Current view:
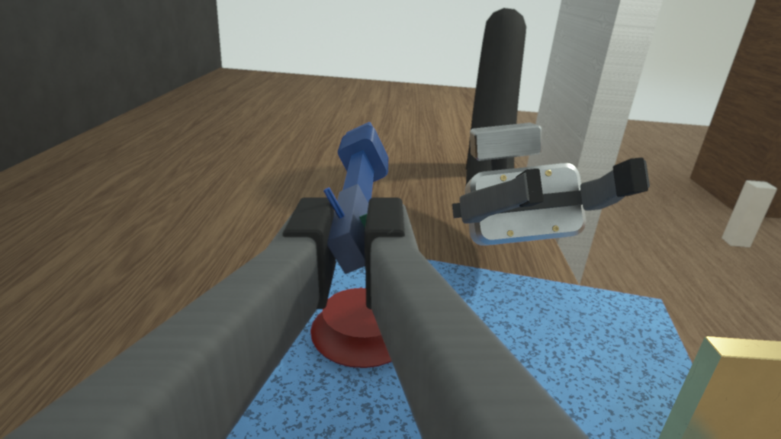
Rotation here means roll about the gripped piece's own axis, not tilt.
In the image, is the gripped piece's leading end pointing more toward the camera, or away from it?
away
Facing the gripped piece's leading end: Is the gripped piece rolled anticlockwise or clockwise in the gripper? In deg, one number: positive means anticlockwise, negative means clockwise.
-25.0
